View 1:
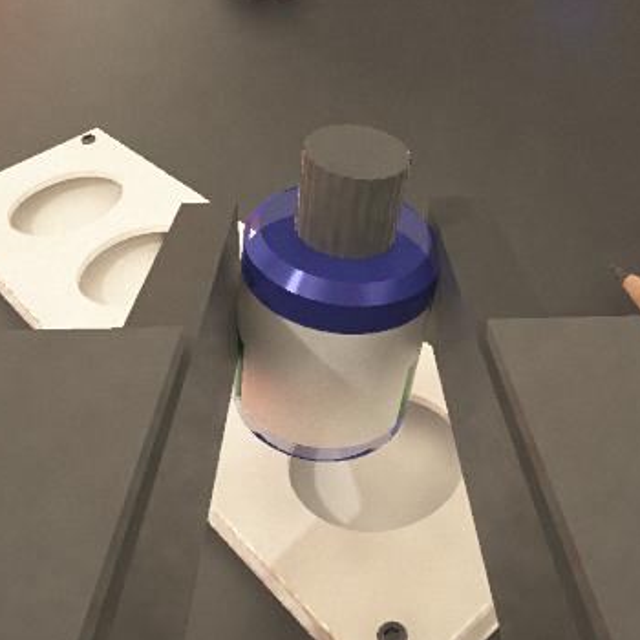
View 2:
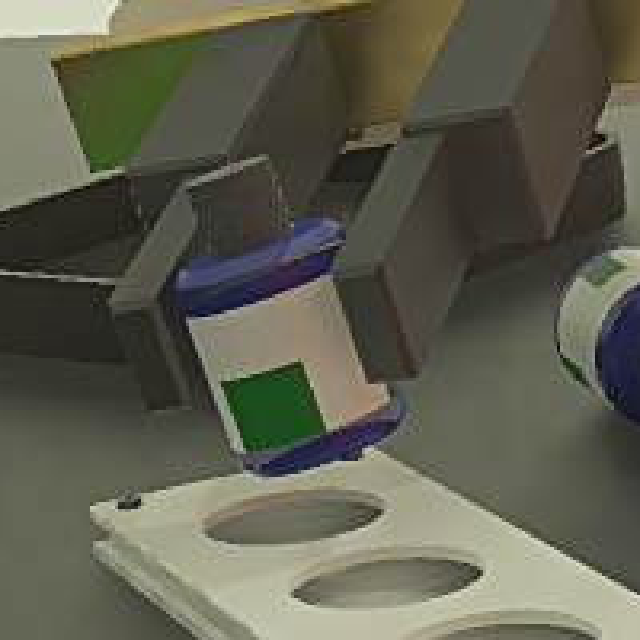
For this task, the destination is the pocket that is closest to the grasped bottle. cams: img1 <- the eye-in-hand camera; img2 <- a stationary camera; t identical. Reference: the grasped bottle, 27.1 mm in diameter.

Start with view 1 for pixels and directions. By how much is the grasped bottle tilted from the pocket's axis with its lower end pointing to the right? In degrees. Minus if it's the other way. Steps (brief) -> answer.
Lower end at x=318, y=401
30 mm back along its center line: x=342, y=249
If it were straight, that would be at x=289, y=250
The difference has a component of 52.3 px to the right
At about 7.36 px/mm, that's 52.3 / 7.36 = 7.1 mm
Its top leans asin(7.1 / 30) = 14° that way, so its lower end points to the left
Answer: -14
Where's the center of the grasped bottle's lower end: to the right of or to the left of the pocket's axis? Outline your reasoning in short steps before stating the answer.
Lower end at x=318, y=401, pocket at x=375, y=454
Gap along the axis ≈ 11.4 mm
Pushed straight in, it lands at x=328, y=448
Its miss has a component of 45.7 px to the left
Scale that way ≈ 6.1 px/mm
Offset = 45.7 / 6.1 = 7.5 mm
Answer: Left
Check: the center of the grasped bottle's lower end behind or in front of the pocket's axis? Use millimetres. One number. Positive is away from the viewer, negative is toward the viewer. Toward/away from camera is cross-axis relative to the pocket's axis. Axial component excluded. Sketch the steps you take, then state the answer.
View 1: lower end at x=318, y=401, pocket at x=375, y=454
View 2: lower end at x=327, y=448, pocket at x=293, y=516
Let g be the gap along the axis, d the offset away from view 1's camera, and s the offset to the right in view 1
s ≈ -7.5 mm
In view 1 it looks 9.3 mm out along the axis: 0.63 g + 0.77 d + 0.03 s = 9.3
In view 2 it looks 9.6 mm out along the axis: 0.96 g - 0.27 d + 0.07 s = 9.6
Solving: g = 11.4 mm, d = 3.0 mm
Answer: 3.0
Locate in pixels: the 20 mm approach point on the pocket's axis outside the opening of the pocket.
x=362, y=367
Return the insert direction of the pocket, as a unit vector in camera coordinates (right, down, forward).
[0.12, 0.79, 0.61]
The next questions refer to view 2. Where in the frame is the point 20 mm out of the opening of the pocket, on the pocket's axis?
x=278, y=392
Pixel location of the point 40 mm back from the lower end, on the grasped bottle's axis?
x=238, y=204
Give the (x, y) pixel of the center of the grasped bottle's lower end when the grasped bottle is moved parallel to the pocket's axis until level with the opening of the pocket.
x=336, y=519
